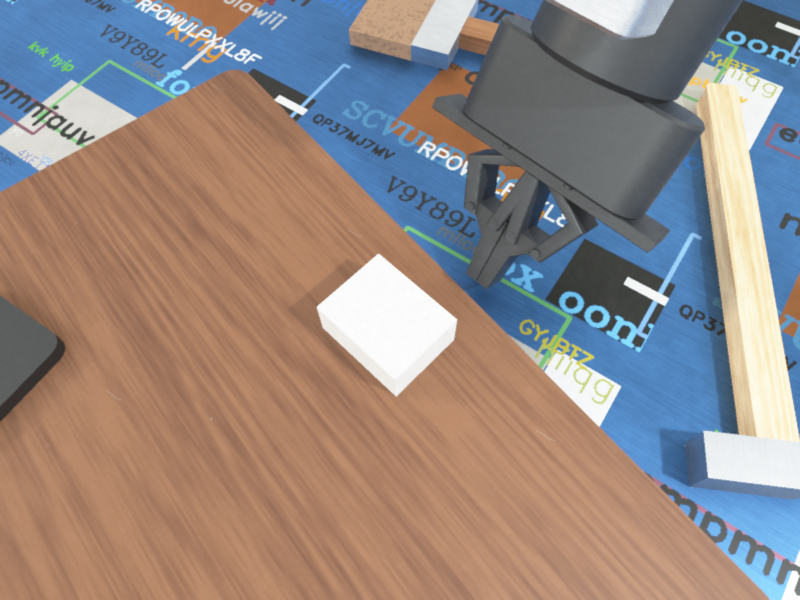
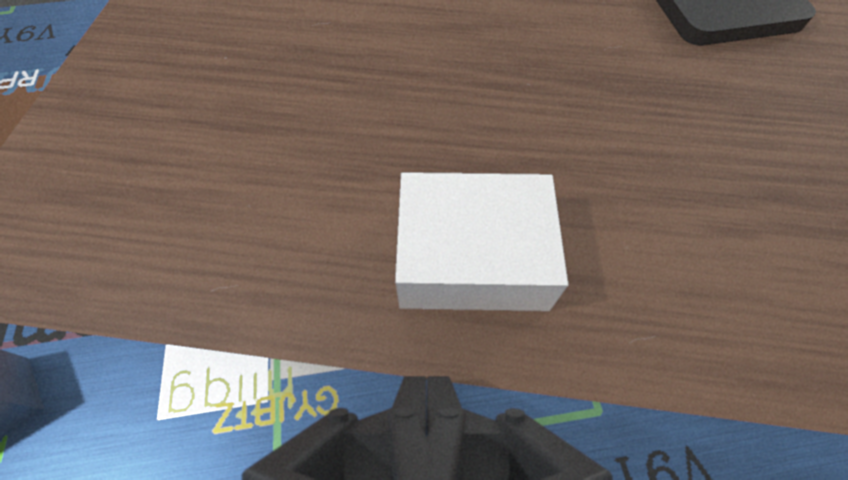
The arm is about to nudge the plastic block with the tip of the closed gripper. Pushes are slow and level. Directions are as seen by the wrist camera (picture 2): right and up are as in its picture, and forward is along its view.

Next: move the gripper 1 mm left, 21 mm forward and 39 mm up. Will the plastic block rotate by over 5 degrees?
Yes.

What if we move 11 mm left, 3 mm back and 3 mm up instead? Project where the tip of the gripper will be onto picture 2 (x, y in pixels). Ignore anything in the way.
(390, 396)
